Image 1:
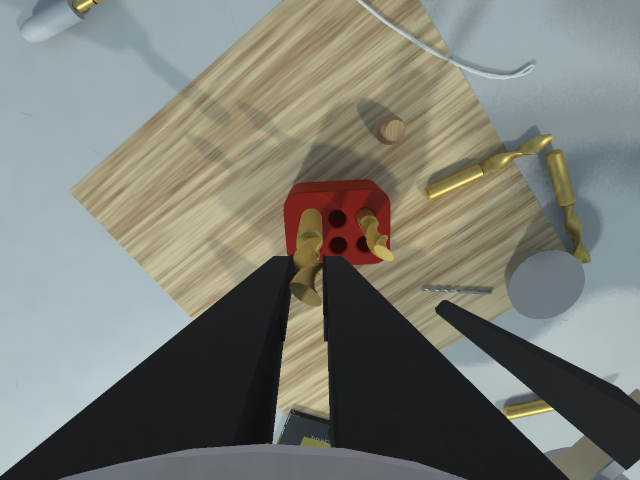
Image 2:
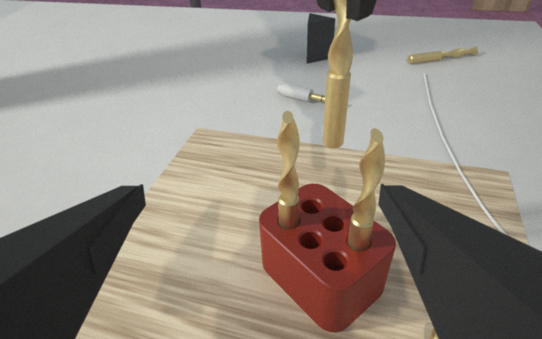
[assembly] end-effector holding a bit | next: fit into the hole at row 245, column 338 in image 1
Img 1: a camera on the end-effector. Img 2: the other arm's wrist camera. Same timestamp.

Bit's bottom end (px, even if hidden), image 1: [311, 218]
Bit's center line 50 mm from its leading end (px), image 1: [308, 250]
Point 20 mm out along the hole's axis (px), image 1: [340, 256]
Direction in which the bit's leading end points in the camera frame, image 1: [0.00, -0.30, 0.96]
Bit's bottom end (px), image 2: [332, 143]
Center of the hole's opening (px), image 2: [310, 238]
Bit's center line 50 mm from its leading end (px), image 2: [341, 48]
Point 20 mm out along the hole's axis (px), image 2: [312, 212]
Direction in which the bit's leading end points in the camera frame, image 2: [0.03, 0.77, 0.64]
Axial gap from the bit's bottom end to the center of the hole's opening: 39.3 mm
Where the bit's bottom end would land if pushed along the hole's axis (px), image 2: [328, 198]
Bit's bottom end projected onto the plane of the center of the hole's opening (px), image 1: [312, 202]
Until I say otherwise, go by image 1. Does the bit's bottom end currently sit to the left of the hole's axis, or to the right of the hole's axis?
Left
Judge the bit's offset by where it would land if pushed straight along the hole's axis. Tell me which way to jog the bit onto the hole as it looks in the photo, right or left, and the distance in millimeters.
Right, 16.2 millimeters
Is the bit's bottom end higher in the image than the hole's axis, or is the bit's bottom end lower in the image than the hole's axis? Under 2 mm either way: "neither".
Higher
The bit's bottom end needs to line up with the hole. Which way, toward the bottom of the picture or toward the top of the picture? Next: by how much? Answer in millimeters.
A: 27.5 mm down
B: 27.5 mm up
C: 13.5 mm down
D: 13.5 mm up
A
